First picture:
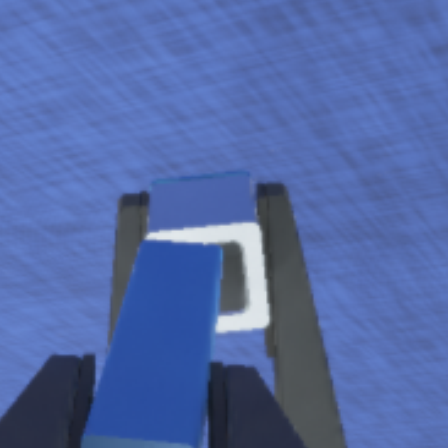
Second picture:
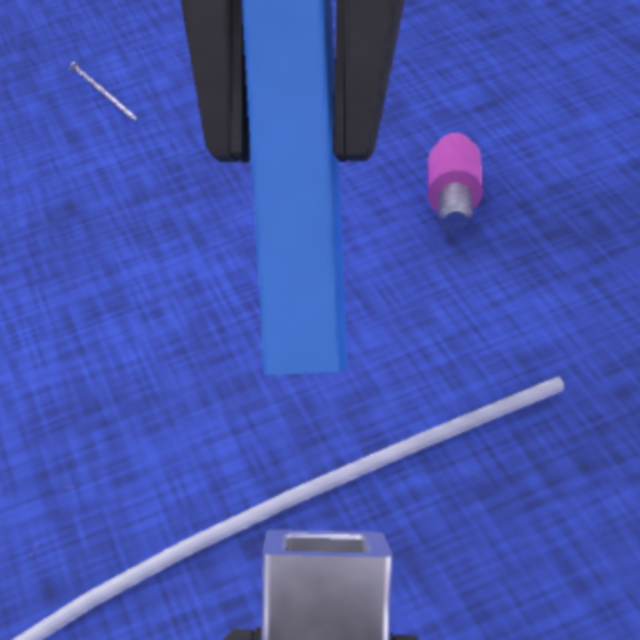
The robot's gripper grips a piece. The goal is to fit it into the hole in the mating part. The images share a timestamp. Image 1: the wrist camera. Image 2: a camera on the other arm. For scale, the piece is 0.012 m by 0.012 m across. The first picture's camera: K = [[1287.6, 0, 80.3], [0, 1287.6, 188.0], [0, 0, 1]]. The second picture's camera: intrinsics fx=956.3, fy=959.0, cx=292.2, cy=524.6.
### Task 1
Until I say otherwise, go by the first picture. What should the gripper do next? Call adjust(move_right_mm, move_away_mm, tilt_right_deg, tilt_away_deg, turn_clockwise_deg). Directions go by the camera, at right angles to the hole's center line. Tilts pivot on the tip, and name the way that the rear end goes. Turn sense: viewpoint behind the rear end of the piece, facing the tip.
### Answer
adjust(4.4, 10.5, 4, 0, -9)
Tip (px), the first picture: (179, 279)
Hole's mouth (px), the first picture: (207, 280)
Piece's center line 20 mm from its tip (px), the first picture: (167, 337)
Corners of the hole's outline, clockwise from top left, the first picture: (166, 250), (240, 242), (248, 310), (175, 317)
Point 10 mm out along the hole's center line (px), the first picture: (208, 304)
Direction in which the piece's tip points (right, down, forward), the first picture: [0.15, -0.31, 0.94]
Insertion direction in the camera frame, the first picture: [0.08, -0.31, 0.95]
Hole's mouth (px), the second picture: (326, 542)
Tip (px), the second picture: (306, 372)
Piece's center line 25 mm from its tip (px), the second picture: (298, 207)
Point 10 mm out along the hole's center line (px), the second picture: (327, 477)
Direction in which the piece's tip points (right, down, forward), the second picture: [0.05, 0.98, 0.18]
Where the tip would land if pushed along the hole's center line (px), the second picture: (303, 528)
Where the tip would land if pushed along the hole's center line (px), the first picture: (179, 222)
